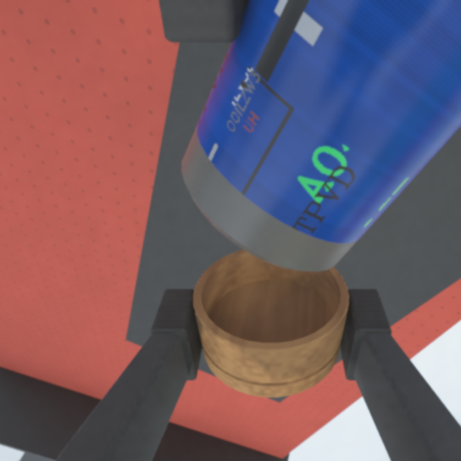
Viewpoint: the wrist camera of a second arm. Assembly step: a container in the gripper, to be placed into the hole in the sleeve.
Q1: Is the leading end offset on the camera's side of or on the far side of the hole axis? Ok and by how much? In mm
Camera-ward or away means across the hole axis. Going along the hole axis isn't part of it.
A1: Camera's side, 12.5 mm
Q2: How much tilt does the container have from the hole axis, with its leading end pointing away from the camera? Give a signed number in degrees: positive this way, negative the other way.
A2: 1
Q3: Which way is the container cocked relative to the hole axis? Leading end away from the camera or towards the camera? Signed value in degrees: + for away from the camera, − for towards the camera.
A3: 1
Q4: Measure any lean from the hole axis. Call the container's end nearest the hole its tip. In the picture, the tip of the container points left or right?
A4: left
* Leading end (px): [264, 211]
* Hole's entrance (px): [270, 289]
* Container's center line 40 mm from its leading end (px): [394, 8]
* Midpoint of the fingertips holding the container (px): [404, 33]
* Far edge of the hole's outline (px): [270, 249]
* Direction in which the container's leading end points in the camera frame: [-0.51, 0.61, 0.61]
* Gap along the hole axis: 34.1 mm
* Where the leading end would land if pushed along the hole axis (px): [266, 319]
